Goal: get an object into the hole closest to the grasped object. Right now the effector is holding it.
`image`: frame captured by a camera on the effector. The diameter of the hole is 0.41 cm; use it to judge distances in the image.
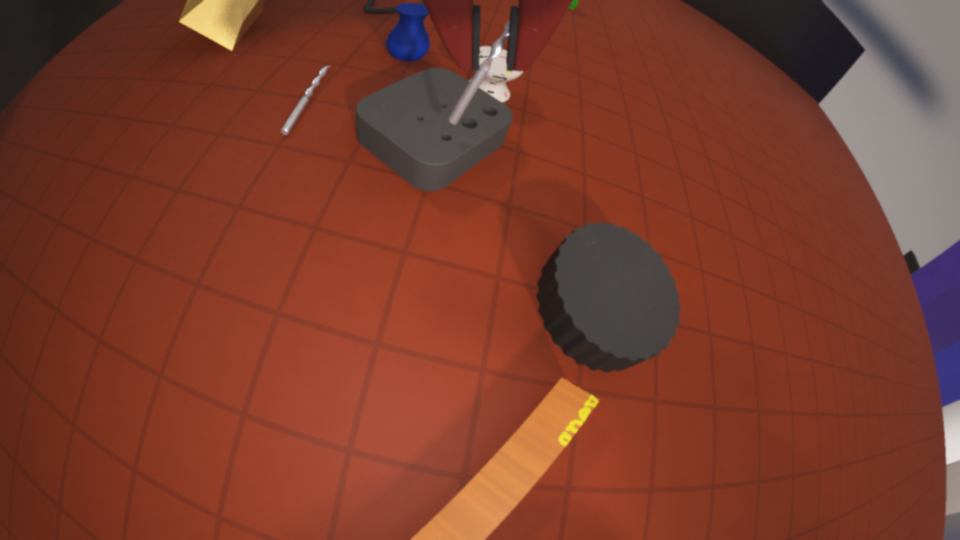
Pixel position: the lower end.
(452, 122)

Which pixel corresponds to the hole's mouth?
(446, 136)

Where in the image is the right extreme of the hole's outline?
(451, 138)

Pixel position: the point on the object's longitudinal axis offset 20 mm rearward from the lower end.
(477, 78)

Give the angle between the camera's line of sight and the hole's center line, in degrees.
49

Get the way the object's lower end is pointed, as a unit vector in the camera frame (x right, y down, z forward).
[-0.48, 0.57, 0.66]

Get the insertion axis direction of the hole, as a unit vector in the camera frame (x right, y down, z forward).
[-0.24, 0.47, 0.85]

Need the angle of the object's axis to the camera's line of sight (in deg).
65

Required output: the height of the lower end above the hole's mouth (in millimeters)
7

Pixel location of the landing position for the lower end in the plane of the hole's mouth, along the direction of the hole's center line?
(448, 135)

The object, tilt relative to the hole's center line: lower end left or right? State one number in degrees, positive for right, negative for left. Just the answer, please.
-14

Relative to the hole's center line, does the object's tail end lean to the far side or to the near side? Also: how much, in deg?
12° to the far side

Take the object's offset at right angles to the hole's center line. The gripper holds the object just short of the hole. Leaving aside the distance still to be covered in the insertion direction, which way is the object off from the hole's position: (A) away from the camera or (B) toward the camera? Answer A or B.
A

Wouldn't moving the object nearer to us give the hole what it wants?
Yes
